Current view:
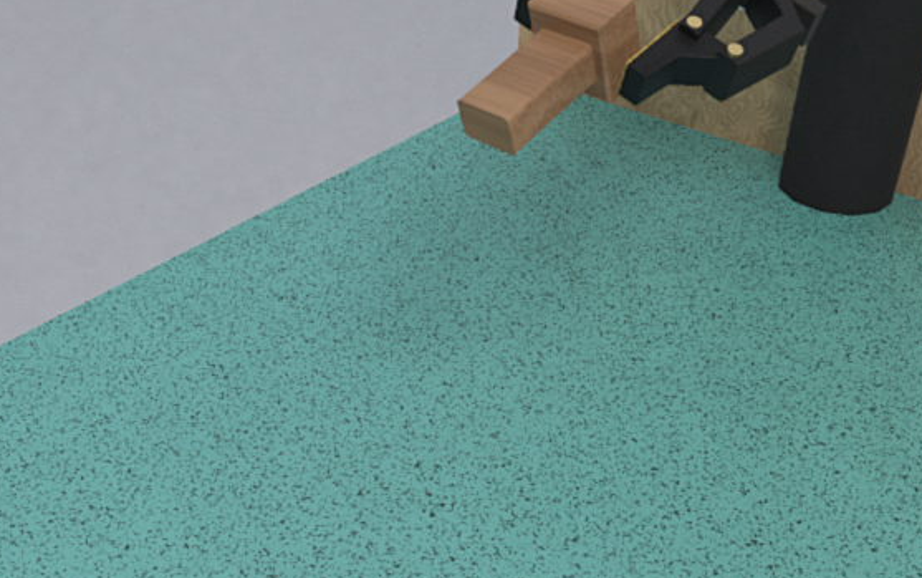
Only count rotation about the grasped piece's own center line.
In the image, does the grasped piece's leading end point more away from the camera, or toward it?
Toward
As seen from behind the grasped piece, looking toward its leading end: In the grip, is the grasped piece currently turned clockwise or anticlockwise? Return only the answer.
Clockwise
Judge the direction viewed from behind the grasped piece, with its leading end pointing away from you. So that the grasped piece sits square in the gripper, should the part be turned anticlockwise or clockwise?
Anticlockwise
